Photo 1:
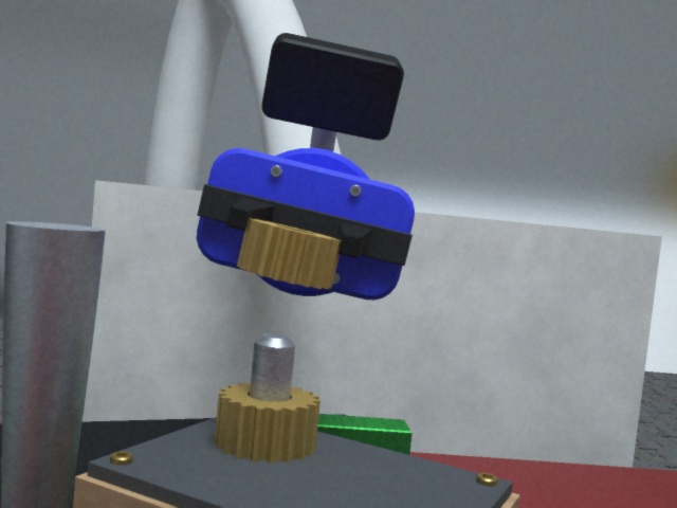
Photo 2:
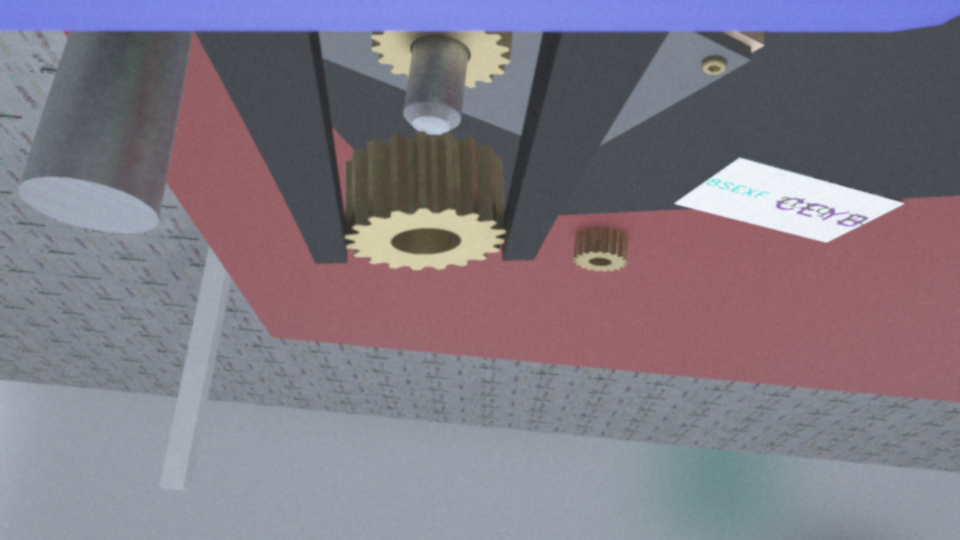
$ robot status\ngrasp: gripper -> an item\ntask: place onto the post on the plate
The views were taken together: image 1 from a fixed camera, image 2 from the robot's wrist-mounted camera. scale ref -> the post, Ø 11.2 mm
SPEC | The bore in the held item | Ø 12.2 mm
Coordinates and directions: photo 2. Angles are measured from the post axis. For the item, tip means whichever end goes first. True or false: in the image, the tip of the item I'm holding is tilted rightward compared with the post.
False
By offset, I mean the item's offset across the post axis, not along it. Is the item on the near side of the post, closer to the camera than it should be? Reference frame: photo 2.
Yes
